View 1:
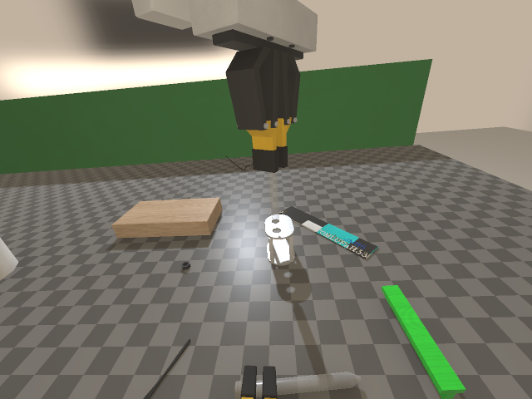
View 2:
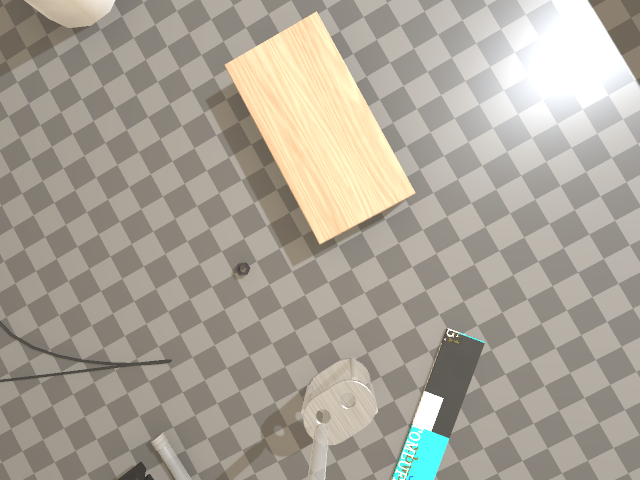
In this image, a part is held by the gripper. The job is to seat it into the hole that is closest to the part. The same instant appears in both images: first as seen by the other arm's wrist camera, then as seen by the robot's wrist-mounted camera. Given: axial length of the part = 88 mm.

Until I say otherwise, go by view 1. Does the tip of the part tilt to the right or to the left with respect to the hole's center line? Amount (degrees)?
0°
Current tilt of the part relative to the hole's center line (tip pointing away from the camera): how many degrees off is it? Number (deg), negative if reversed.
0
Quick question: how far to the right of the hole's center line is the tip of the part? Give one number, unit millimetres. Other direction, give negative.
0
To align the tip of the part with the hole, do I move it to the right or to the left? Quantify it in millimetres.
0 mm
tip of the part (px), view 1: (276, 224)
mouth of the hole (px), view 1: (276, 230)
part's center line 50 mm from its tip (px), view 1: (273, 184)
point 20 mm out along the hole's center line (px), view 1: (275, 215)
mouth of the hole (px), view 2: (323, 417)
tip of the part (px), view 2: (322, 424)
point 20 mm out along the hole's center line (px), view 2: (321, 435)
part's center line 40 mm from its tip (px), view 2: (317, 468)
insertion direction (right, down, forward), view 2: [0.06, 0.00, 1.00]
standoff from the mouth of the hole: 9 mm
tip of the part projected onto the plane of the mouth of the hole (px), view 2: (323, 416)
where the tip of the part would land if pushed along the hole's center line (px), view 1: (276, 230)
